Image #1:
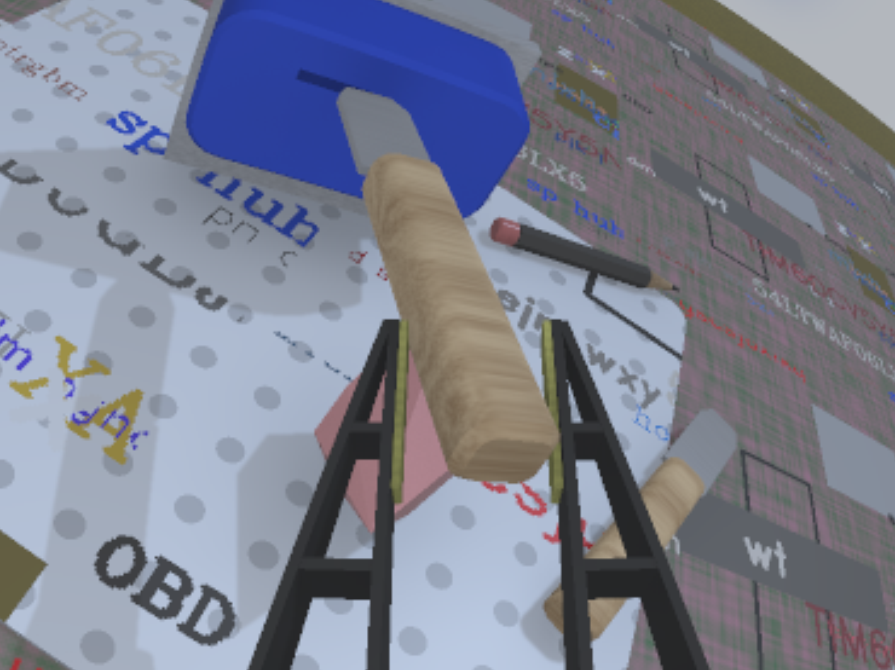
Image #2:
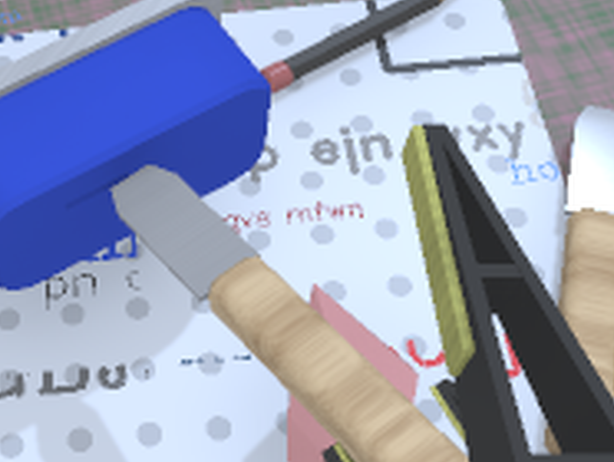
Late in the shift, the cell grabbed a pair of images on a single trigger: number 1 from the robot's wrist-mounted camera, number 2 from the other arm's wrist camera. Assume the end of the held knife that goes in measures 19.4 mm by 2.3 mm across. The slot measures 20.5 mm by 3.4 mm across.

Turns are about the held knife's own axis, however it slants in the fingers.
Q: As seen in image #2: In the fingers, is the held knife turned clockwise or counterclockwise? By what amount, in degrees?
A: 25° clockwise
